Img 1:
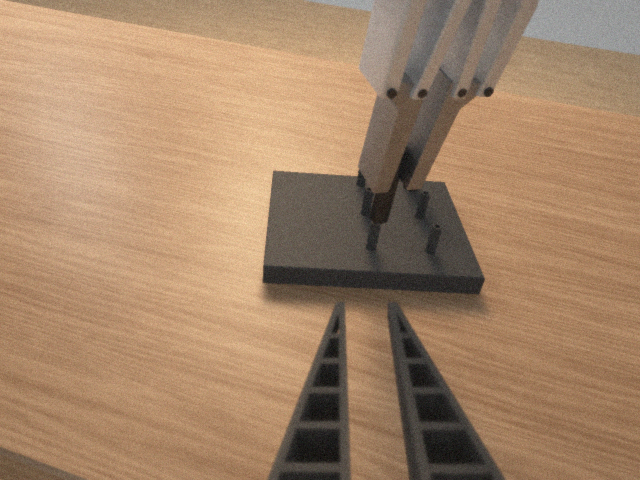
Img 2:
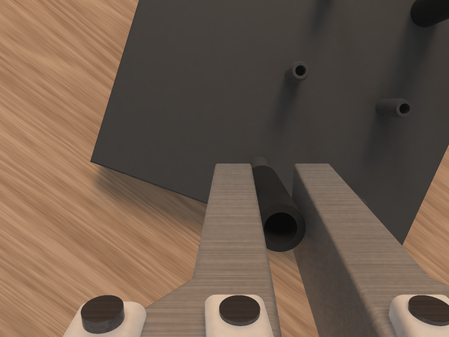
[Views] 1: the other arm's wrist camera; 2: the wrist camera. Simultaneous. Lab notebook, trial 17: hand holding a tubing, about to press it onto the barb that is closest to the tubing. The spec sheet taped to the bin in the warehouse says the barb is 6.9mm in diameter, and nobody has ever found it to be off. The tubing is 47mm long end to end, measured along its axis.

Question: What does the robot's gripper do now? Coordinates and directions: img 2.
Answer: Tilt the tubing's rear end 2.6 degrees left, pivoting on its leading end. Move the tubing 2 mm up in the image. Then push it straight on.
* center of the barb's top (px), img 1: x=375, y=222
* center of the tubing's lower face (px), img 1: x=378, y=218
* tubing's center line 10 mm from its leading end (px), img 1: x=382, y=204
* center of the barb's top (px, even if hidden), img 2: x=261, y=173
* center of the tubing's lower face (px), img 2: x=261, y=181
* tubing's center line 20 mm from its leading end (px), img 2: x=268, y=196
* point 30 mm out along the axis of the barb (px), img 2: x=265, y=192
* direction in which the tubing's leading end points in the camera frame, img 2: [0.00, -0.19, 0.98]
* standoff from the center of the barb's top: 4 mm
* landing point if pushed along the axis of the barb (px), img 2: x=261, y=178
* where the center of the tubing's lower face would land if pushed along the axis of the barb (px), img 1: x=377, y=224

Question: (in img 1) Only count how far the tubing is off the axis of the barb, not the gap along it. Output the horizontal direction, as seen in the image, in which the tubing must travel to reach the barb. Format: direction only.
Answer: left
